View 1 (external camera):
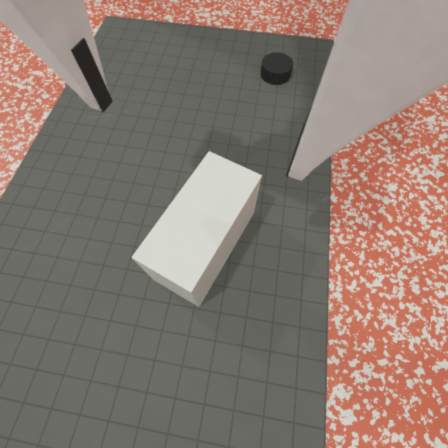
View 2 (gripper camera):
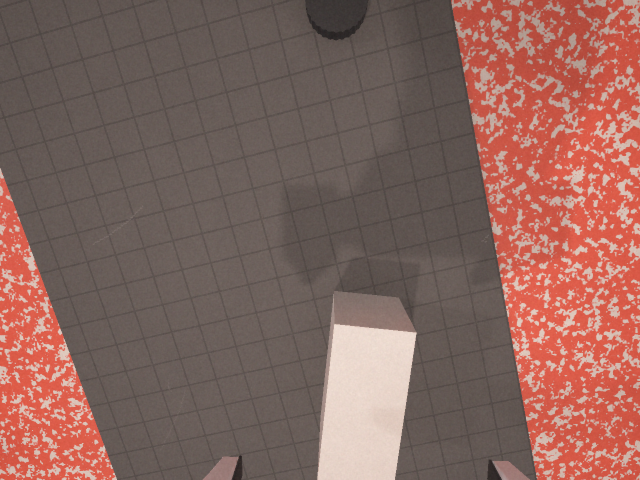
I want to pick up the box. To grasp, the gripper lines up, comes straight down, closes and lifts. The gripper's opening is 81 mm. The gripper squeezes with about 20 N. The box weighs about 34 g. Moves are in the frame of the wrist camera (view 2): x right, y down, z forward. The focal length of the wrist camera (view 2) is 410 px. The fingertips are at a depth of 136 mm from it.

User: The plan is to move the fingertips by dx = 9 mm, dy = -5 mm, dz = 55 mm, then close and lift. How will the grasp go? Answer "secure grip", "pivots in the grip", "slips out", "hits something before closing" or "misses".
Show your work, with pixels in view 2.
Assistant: Open fingertips: (282, 390) and (457, 392)
Their height above the table: 42 mm
Way in: clear.
The fingers overlap it by 7 mm from their tips.
Width at the pads: 36 mm
Once gripped, the pads press on it about 5° from head-on.
Weight: about 34 g
Center of mass: (361, 381), 5 mm horizontally from the middle of where it's gripped
The pads can hold that.
Answer: secure grip

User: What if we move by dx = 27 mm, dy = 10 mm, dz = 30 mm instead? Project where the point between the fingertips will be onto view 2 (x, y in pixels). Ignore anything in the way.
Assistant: (421, 450)

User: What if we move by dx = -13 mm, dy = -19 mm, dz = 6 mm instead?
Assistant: (325, 402)

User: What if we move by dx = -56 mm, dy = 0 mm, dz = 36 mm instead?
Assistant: (220, 419)

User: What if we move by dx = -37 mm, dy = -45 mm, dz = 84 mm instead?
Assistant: (278, 297)
